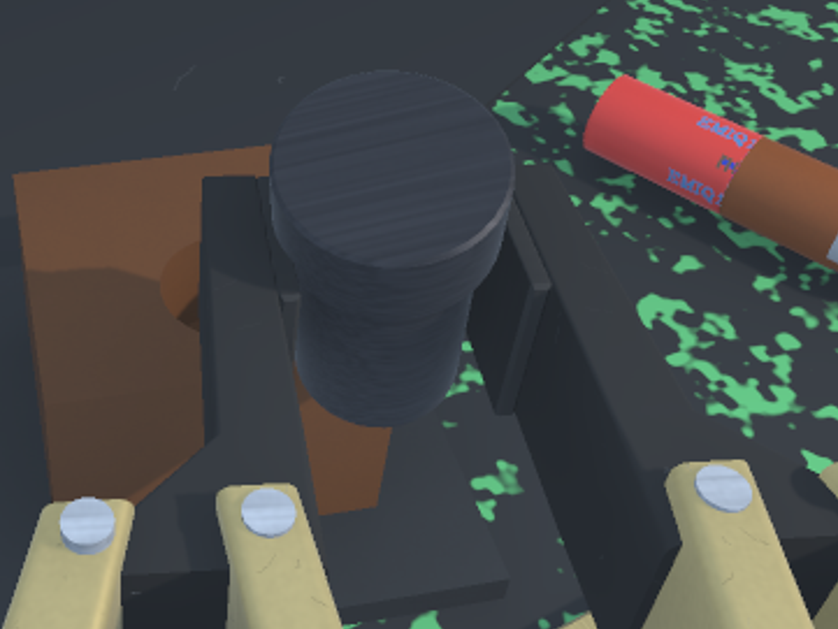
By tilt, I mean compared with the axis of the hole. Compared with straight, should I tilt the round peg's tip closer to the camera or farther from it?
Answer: Closer to the camera.

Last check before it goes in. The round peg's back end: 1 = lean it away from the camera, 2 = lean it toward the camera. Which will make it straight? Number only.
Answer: 1

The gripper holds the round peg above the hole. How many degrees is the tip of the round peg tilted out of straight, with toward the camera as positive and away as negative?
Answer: -16°

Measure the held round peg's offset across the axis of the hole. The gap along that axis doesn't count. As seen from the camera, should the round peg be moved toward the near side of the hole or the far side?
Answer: far

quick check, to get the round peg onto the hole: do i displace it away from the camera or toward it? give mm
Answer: away from the camera, 16 mm

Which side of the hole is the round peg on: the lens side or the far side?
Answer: the lens side

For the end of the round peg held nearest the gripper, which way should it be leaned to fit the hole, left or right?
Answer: right

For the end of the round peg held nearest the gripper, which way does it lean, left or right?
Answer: left

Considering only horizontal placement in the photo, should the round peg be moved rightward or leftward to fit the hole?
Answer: It should be moved leftward.

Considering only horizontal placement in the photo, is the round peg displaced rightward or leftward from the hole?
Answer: It's displaced rightward.

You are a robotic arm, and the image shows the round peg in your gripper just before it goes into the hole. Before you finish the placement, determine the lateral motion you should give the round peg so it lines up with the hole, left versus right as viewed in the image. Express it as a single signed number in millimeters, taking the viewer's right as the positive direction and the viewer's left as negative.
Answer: -21 mm
